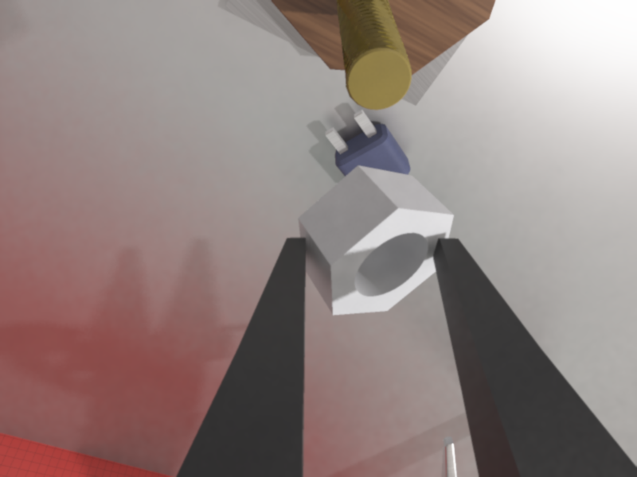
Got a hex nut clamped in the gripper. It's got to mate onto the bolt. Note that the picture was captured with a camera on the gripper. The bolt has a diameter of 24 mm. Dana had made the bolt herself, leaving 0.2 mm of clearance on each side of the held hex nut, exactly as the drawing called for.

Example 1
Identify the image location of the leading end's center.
[356, 222]
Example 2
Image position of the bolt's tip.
[379, 81]
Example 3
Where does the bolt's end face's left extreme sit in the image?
[348, 87]
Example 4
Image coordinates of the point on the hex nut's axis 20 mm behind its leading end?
[391, 265]
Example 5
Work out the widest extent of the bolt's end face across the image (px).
63 px
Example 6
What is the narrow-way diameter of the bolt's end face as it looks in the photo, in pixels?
56 px
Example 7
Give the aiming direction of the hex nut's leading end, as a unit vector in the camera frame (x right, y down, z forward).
[-0.44, -0.63, 0.64]
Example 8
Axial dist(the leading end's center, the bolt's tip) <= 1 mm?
no
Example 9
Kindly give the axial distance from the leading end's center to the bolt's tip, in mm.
48.9 mm
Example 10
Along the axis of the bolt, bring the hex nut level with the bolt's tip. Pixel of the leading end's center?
[347, 135]
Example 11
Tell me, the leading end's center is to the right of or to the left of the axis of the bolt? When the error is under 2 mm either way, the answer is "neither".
left
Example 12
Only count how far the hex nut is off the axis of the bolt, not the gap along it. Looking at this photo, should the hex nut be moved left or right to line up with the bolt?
It should be moved right.
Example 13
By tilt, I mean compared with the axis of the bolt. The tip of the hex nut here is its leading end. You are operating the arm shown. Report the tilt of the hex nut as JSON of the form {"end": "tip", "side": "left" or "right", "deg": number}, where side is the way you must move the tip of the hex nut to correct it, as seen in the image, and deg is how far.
{"end": "tip", "side": "right", "deg": 25}
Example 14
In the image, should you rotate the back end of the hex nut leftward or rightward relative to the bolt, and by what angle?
Leftward, 25°
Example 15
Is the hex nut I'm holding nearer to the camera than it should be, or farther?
It's farther than it should be.
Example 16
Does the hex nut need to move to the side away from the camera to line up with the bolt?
No
